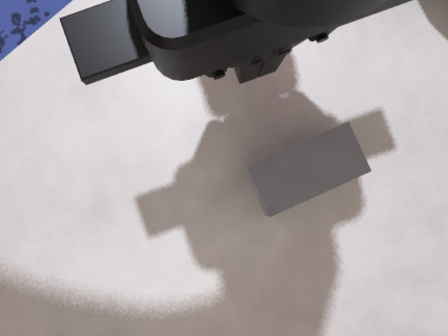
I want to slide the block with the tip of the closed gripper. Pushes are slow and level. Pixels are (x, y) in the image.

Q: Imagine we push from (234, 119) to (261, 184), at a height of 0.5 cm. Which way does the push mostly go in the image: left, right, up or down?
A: down

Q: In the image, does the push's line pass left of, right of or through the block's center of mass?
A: Left of it

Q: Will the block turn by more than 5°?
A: Yes.
